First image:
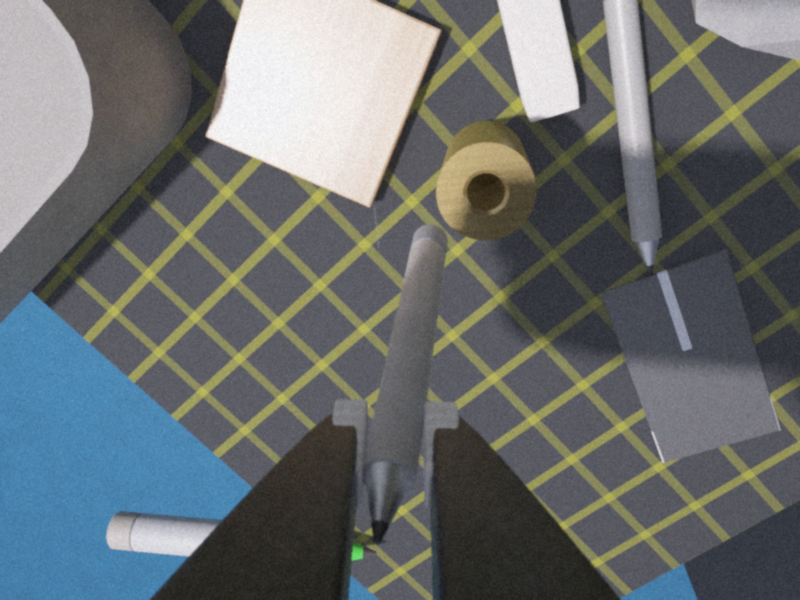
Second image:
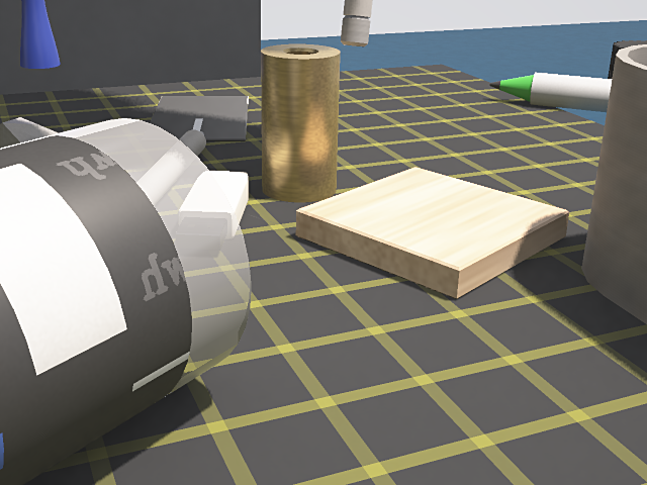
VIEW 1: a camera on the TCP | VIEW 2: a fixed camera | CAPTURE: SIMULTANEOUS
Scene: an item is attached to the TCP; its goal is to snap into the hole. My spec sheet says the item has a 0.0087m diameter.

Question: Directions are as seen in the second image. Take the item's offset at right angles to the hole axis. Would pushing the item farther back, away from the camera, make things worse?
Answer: Yes
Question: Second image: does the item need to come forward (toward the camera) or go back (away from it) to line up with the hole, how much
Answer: forward, 6.4 mm
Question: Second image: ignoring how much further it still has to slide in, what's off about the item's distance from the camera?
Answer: it's too far
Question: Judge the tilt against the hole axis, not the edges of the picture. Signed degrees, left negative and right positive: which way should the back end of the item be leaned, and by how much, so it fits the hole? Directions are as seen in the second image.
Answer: -4.6°
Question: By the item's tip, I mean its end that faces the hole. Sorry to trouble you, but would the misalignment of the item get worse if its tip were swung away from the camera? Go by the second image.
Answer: No
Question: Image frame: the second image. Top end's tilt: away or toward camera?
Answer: away
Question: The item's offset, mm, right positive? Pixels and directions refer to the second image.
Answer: 16.3 mm
